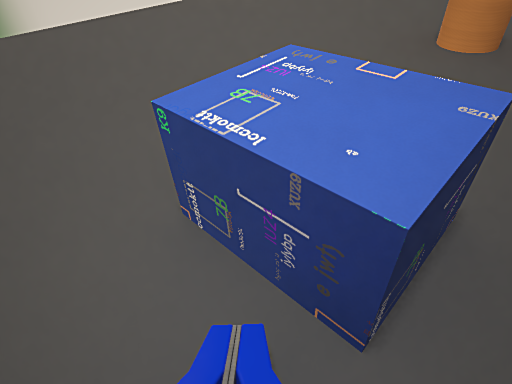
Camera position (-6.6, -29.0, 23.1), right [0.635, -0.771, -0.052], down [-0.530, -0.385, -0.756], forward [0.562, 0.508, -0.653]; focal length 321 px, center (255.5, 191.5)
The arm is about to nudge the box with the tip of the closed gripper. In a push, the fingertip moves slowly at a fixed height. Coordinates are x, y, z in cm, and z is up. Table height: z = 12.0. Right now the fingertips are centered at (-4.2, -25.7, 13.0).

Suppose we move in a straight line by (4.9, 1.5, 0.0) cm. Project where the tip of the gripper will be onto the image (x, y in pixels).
(293, 238)

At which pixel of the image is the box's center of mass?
(318, 165)

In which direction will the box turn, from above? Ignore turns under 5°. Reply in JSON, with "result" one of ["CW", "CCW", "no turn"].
{"result": "no turn"}

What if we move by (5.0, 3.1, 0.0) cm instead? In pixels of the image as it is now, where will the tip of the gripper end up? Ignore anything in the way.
(263, 220)
